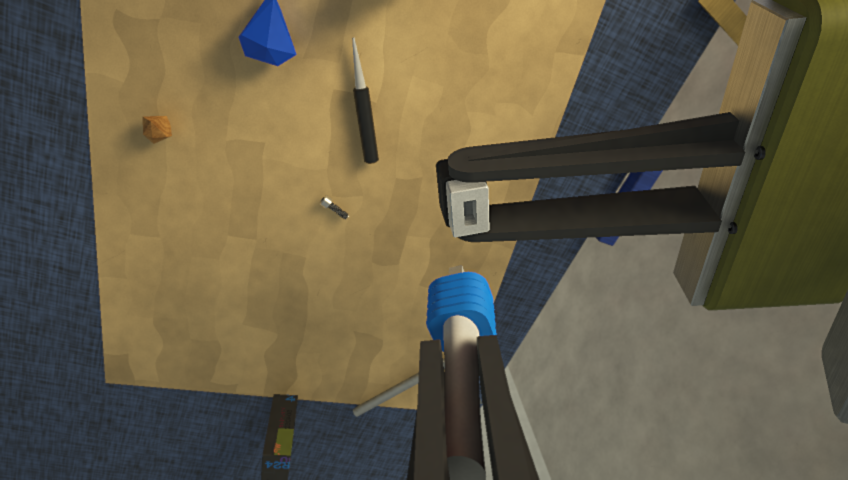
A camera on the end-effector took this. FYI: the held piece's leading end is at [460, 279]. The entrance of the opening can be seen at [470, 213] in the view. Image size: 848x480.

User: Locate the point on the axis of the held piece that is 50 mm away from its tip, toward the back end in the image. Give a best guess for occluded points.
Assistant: [462, 434]
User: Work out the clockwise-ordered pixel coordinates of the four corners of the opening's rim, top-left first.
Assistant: [463, 201], [476, 199], [477, 224], [464, 226]
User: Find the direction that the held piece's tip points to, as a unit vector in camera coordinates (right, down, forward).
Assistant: [0.06, -0.61, 0.79]
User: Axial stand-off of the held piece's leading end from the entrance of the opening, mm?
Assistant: 52 mm
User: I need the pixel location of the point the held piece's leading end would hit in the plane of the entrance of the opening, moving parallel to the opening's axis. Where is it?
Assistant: [431, 185]
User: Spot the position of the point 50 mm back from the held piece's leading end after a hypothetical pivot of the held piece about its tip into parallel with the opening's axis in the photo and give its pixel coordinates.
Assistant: [509, 434]
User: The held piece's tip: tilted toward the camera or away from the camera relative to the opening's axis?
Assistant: Away
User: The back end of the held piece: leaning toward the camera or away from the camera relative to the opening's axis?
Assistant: Toward
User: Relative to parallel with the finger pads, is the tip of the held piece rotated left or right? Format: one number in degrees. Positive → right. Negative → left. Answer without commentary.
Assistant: +4
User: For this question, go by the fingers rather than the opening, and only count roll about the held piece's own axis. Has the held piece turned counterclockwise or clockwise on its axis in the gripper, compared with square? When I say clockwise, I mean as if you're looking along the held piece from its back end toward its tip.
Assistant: Counterclockwise
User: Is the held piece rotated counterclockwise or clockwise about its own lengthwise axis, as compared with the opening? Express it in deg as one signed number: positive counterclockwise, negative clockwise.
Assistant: +13
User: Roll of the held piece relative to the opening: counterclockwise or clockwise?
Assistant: Counterclockwise
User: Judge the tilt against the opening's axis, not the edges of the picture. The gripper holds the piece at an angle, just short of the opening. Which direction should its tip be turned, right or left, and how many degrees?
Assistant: Left, 11 degrees
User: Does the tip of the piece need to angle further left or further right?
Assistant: Further left
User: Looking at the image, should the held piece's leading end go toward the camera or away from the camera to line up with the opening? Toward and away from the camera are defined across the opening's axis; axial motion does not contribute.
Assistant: Away
